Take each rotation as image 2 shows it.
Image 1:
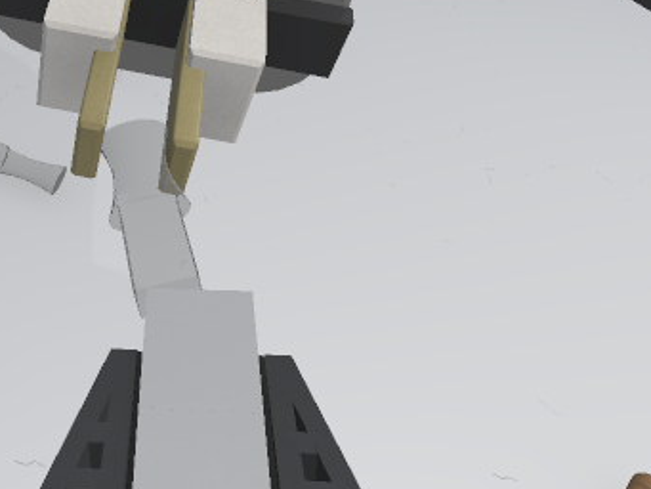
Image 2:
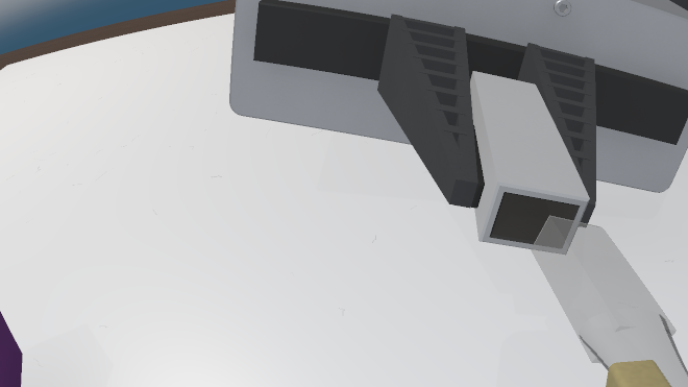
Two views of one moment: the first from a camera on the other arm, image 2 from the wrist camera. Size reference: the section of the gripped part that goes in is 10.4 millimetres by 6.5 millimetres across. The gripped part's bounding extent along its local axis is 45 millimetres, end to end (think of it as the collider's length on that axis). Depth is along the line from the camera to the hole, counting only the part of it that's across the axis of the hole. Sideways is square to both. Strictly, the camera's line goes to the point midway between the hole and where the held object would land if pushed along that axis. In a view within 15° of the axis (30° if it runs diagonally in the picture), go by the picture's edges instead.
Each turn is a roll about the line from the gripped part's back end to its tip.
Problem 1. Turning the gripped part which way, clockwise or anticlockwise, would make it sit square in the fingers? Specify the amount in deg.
anticlockwise, 22°
